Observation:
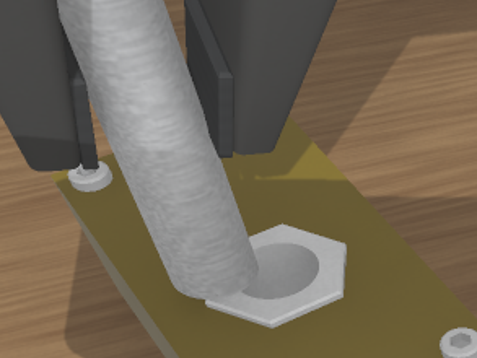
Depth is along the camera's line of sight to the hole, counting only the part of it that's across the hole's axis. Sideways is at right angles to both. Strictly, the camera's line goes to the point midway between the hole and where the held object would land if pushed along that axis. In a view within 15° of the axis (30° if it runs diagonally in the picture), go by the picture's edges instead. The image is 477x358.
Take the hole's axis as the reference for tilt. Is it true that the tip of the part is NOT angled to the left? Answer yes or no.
no
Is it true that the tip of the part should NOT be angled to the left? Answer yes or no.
yes
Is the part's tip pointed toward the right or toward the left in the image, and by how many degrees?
Toward the left, 3°
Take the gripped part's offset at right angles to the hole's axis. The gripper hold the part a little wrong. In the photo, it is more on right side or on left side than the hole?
Left side
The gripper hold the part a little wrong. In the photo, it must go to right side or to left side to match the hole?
Right side
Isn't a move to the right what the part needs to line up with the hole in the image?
Yes
